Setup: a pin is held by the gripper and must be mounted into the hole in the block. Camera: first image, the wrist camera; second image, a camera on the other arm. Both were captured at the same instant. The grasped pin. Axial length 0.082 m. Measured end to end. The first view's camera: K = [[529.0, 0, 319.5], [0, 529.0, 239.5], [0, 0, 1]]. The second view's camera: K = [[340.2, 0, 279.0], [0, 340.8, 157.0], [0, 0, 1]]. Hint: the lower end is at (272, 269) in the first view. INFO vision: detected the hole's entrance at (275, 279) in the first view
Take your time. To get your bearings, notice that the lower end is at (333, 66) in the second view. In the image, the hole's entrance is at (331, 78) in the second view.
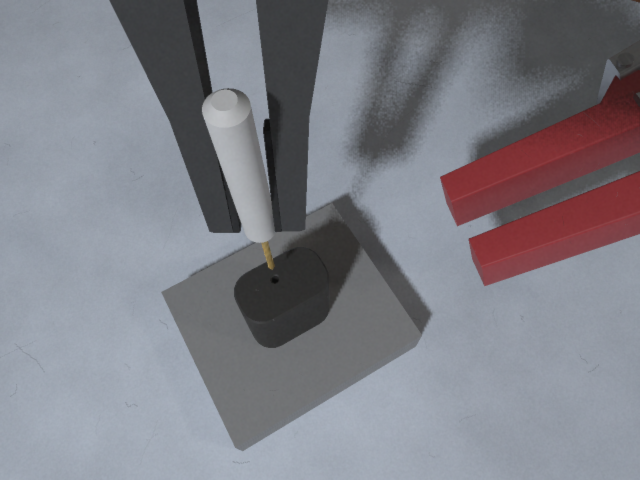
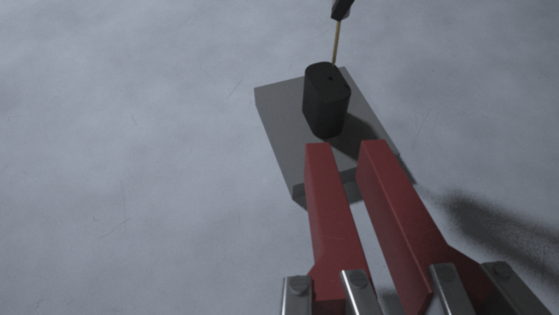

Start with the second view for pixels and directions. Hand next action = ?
It's lined up and straight, so guide it straight in.
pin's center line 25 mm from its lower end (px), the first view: (263, 236)
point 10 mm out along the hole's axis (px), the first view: (271, 267)
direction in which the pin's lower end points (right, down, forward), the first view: [0.02, 0.41, 0.91]
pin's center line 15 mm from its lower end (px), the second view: (336, 42)
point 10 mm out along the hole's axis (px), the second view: (333, 64)
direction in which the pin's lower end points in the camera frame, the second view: [0.03, 0.56, 0.83]
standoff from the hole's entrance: 8 mm
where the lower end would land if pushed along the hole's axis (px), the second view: (331, 78)
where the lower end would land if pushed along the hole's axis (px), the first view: (274, 279)
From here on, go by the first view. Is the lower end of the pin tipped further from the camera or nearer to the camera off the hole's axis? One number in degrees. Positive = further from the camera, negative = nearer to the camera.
1.3
